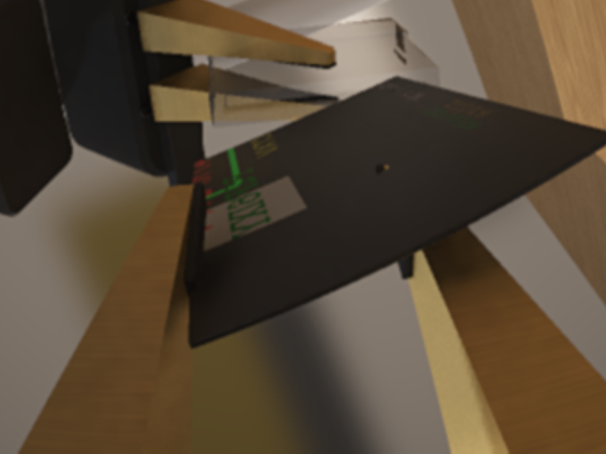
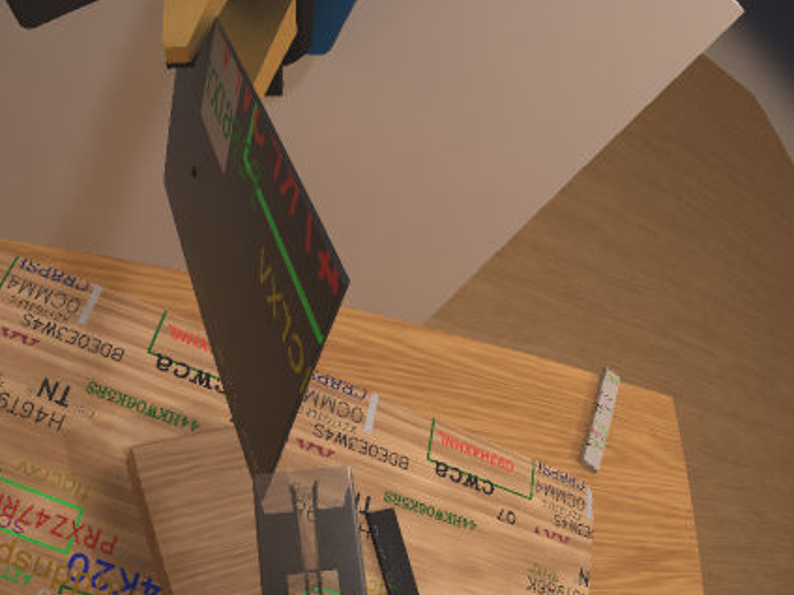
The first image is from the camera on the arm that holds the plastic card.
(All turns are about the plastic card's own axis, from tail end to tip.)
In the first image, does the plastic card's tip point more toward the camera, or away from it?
away

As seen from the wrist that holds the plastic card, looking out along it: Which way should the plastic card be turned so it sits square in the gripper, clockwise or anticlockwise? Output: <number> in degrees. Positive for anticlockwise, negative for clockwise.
-16.8

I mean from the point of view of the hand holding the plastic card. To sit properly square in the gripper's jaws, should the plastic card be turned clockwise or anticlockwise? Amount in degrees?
clockwise, 16.8°

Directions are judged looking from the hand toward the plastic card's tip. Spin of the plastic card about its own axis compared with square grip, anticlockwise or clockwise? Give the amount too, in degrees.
anticlockwise, 16.8°
